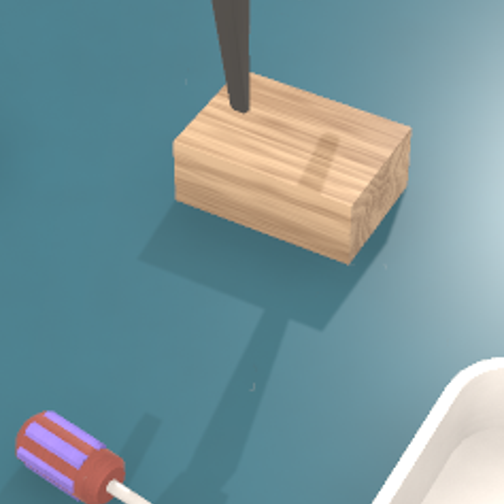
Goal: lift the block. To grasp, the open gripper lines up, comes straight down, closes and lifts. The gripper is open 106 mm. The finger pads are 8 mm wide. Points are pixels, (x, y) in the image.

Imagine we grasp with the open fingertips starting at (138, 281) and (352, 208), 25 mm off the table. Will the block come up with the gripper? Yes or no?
No
